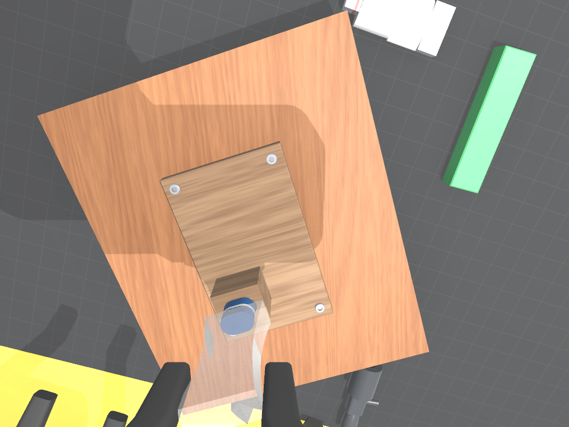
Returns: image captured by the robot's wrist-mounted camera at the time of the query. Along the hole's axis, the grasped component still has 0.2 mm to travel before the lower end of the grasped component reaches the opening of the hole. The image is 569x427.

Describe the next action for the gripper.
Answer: It's lined up and straight, so push it straight in.
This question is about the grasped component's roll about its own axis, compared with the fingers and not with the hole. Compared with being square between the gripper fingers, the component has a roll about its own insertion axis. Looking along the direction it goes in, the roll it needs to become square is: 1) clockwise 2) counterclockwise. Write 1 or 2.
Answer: 1
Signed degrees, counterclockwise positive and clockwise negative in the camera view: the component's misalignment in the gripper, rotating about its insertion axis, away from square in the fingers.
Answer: 17°
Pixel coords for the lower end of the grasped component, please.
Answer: (240, 307)
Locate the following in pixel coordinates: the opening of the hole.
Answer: (240, 308)
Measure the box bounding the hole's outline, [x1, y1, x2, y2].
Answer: [224, 296, 256, 319]
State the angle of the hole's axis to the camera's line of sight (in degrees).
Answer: 31
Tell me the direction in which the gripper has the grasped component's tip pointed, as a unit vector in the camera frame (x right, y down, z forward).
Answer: [-0.01, -0.31, 0.95]
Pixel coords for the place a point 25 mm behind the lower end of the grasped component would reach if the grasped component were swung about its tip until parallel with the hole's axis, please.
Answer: (233, 342)
